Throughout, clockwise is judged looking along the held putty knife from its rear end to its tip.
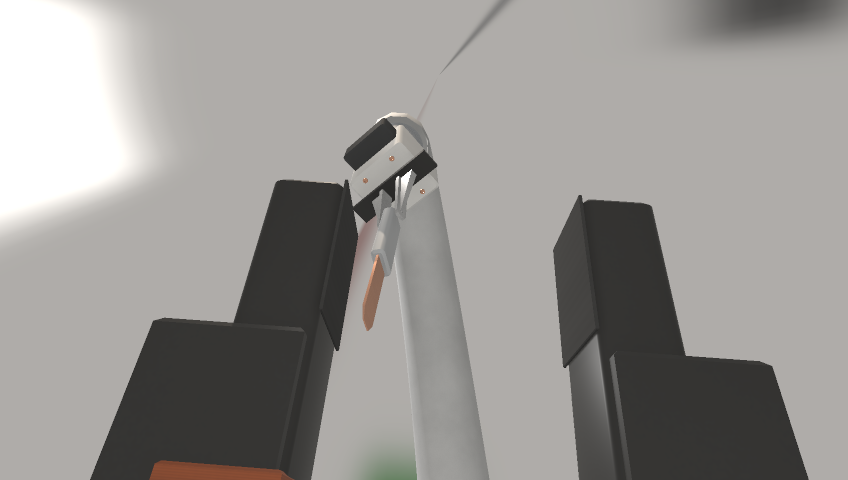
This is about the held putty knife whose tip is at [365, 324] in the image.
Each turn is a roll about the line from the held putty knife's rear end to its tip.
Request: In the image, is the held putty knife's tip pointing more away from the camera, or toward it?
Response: toward

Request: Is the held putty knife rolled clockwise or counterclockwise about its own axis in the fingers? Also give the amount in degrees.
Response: counterclockwise, 28.0°
